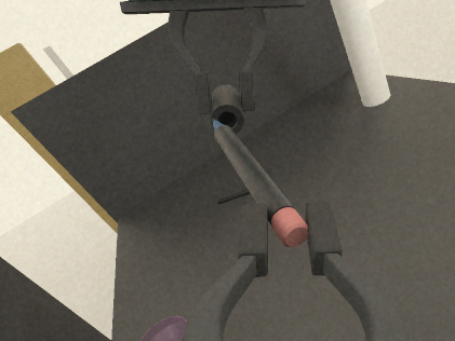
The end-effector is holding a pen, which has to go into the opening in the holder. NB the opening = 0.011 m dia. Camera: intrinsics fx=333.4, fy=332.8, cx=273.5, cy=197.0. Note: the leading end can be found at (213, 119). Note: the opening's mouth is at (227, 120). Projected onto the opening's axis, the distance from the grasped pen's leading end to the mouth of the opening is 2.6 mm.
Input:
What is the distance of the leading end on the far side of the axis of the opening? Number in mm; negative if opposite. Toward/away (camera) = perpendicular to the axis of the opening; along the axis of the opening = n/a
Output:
-1.8
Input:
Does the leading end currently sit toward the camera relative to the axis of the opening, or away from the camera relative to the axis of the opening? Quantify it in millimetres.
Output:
Toward, 1.8 mm
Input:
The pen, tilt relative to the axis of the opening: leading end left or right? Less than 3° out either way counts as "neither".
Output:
Left
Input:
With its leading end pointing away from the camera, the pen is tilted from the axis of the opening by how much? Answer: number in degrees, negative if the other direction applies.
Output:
+1.5
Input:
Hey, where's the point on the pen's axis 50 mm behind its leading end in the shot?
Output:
(238, 155)
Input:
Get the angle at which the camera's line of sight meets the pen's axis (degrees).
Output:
24.2°
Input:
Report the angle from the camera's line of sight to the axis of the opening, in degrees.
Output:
22.1°
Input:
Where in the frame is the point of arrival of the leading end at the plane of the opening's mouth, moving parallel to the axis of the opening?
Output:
(213, 117)
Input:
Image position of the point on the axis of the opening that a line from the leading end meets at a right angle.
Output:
(227, 122)
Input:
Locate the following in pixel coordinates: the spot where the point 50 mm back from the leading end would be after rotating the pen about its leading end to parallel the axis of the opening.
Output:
(212, 159)
